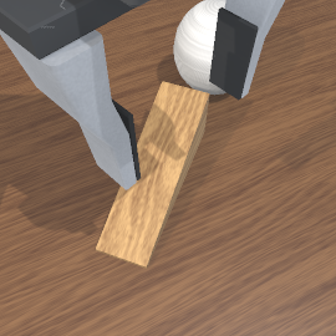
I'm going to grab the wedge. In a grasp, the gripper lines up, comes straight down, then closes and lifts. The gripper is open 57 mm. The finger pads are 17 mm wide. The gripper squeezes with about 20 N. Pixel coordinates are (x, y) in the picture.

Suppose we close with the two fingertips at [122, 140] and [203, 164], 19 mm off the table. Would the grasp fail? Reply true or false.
false
